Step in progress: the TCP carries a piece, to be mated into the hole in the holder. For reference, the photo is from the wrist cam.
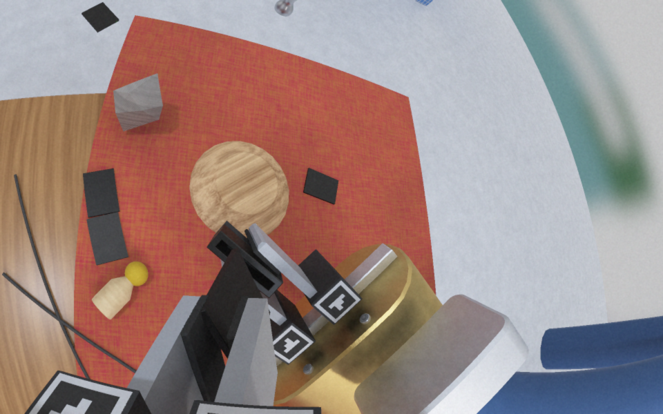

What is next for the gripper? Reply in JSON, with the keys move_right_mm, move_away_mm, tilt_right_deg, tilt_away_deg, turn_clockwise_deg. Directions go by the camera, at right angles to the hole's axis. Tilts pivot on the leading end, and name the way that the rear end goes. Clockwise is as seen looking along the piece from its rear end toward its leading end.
{"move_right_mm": -2.6, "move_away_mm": 1.2, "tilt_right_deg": 9, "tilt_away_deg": -12, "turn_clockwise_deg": -27}
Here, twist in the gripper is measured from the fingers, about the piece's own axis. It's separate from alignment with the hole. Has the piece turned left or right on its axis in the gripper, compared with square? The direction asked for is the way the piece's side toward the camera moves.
Left
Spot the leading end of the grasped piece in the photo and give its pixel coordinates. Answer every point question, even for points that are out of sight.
(251, 282)
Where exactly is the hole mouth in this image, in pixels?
(245, 265)
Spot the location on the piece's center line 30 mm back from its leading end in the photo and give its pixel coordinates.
(229, 346)
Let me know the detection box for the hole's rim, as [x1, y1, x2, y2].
[215, 239, 274, 290]
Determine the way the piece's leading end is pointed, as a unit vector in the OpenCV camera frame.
[-0.03, -0.30, 0.95]
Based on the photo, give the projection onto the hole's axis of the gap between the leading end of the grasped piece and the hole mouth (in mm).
20.5 mm
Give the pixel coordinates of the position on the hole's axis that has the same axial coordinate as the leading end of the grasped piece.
(243, 285)
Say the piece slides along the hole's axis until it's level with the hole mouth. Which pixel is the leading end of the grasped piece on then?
(252, 263)
